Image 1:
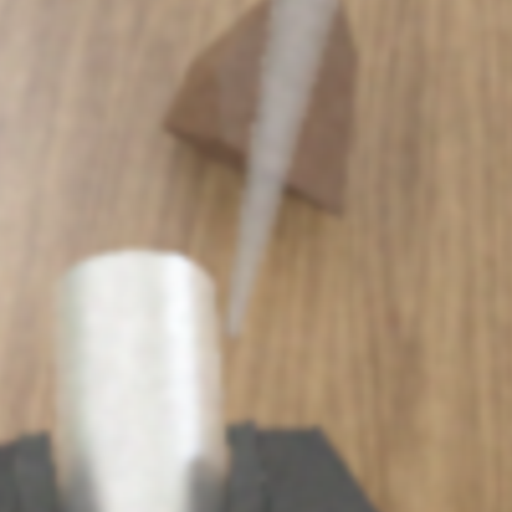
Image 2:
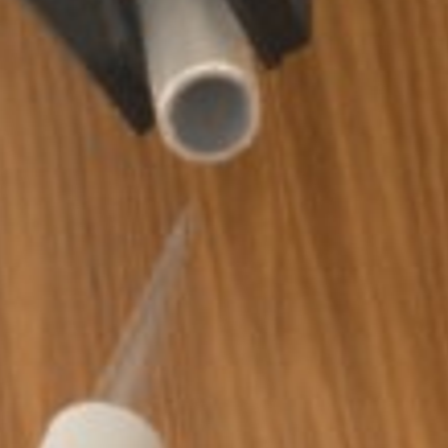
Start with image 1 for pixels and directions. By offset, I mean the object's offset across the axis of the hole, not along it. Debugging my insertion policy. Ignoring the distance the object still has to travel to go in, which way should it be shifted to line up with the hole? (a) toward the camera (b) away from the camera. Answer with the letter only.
a
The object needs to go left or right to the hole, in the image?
Left
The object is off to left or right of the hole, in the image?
Right
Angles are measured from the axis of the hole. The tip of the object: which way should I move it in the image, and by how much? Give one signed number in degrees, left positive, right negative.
-15.4°
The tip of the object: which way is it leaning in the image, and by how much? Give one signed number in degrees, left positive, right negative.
15.4°
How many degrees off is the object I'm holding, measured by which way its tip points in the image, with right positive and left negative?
-15.4°
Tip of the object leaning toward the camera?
No
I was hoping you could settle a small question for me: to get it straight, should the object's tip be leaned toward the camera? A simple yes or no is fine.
Yes
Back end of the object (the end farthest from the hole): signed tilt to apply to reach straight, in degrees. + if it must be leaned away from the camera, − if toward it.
7.4°
